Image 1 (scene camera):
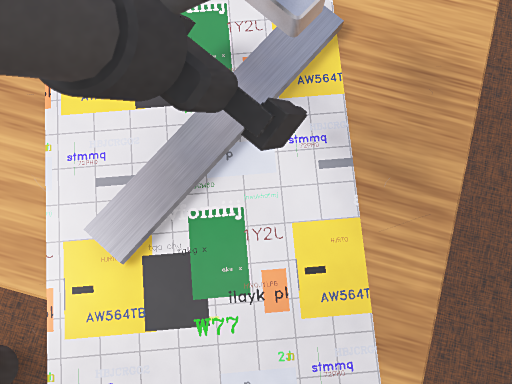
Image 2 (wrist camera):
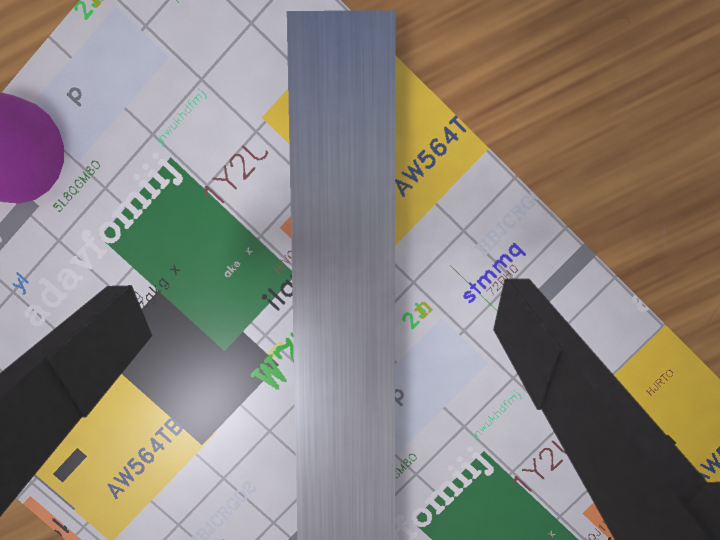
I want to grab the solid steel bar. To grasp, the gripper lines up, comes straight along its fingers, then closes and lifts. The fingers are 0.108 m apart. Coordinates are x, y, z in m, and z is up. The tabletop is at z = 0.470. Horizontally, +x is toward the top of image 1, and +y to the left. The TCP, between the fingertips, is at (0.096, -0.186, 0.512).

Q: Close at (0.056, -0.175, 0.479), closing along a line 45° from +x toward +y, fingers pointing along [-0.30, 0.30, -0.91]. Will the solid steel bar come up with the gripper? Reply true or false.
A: true
